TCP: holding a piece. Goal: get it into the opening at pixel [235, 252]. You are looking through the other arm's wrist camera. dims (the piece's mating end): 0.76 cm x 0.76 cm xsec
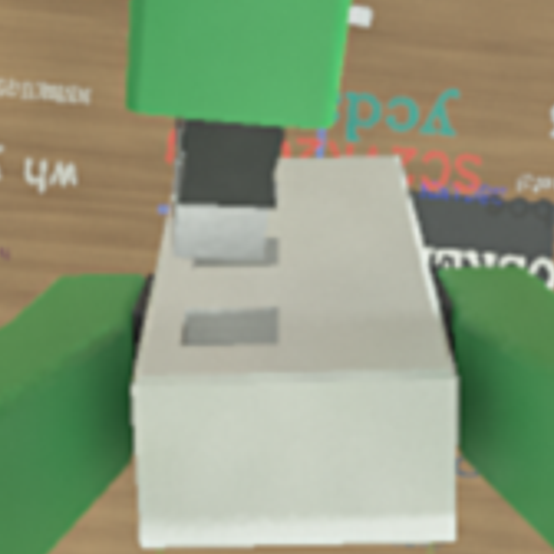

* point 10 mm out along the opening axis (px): [232, 158]
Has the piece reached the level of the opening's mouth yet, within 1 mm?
no
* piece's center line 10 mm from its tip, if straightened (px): [212, 123]
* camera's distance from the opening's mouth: 16.1 cm
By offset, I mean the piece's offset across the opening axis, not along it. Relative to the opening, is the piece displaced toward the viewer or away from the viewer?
Toward the viewer
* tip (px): [216, 235]
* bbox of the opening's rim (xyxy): [191, 236, 278, 267]
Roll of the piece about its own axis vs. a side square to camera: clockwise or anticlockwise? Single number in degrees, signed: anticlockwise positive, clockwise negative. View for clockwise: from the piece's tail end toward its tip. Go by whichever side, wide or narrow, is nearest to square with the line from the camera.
+5
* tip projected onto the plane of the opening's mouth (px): [220, 341]
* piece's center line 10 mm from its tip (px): [225, 136]
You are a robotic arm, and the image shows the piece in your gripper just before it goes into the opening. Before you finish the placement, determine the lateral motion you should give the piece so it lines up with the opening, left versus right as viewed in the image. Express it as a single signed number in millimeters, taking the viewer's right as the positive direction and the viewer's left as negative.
+1.8 mm
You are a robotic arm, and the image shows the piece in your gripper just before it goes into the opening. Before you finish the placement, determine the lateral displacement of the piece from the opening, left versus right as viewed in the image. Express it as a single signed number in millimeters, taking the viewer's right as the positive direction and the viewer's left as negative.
-1.8 mm
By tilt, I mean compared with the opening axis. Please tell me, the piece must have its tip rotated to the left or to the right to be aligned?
To the right.
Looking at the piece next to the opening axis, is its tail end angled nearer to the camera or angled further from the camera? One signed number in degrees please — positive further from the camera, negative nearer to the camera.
-15
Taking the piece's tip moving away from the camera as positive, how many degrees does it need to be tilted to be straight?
-15°
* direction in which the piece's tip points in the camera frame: [-0.10, 0.84, 0.54]
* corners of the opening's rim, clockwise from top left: [195, 238], [278, 236], [278, 266], [191, 267]
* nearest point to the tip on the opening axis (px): [232, 158]
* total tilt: 16 deg
